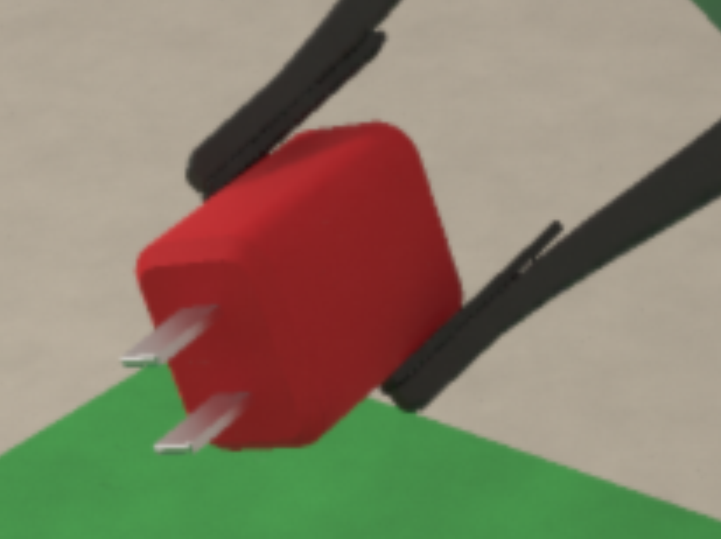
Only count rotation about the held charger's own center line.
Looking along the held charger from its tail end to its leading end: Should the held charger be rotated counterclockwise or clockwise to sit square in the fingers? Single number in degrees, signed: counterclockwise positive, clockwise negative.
-32
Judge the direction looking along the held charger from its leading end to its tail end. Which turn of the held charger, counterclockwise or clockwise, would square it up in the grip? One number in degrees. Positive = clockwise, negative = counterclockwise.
-32
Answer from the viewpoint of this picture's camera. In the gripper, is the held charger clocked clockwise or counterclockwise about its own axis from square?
Clockwise
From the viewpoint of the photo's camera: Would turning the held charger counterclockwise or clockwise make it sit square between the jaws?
Counterclockwise
